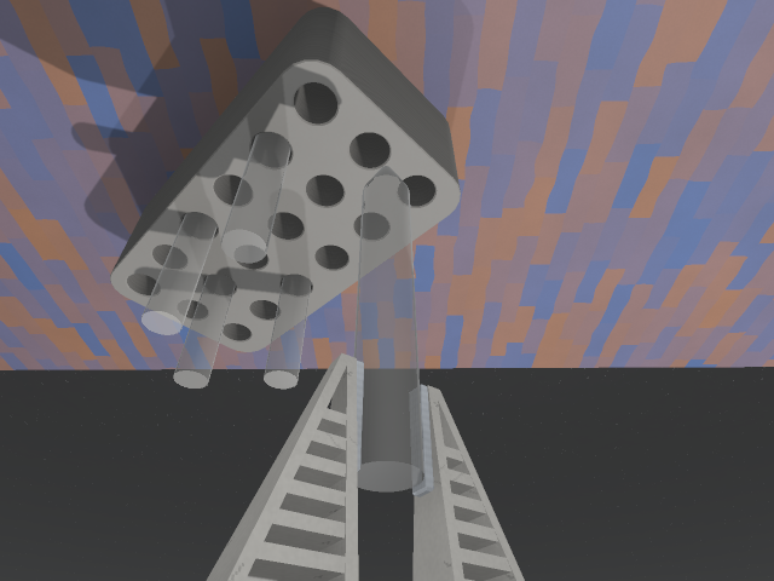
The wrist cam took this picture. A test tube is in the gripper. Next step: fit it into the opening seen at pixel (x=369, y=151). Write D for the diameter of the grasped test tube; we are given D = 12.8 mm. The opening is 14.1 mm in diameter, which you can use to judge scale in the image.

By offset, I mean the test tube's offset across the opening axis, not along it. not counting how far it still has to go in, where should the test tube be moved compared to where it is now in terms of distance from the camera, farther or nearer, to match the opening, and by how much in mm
farther, 13.0 mm

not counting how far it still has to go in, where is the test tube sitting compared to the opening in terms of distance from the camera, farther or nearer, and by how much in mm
nearer, 13.0 mm

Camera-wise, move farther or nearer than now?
Farther

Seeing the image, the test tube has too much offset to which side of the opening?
The right

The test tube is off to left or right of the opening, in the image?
Right

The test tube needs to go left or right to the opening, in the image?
Left
